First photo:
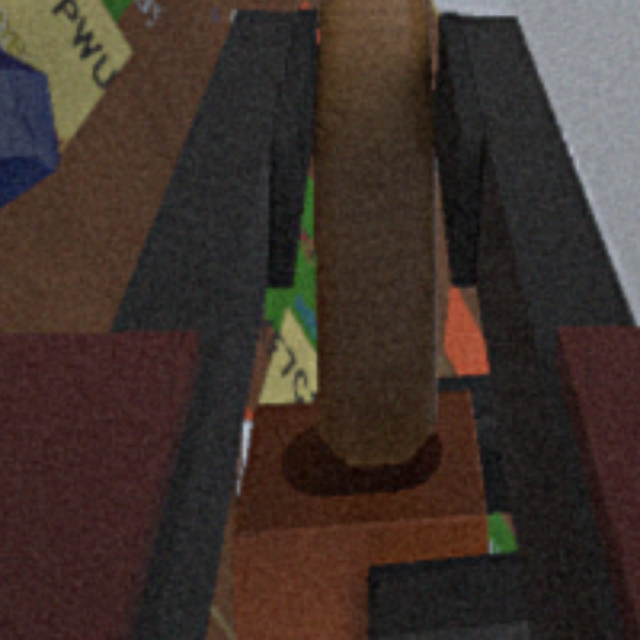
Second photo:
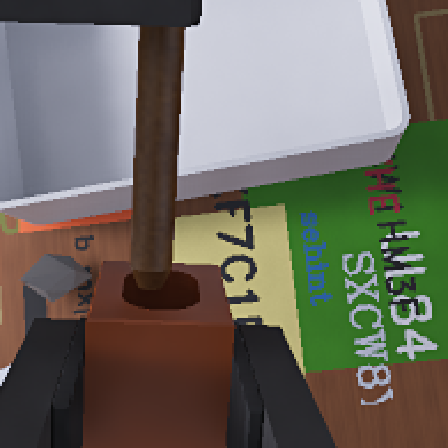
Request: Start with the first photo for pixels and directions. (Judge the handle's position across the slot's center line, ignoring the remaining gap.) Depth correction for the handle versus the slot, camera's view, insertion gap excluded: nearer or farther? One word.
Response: farther
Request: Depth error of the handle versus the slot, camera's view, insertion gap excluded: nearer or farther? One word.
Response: nearer
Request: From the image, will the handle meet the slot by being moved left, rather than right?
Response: Yes
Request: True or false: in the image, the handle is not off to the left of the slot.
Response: True
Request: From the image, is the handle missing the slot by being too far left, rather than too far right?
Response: No
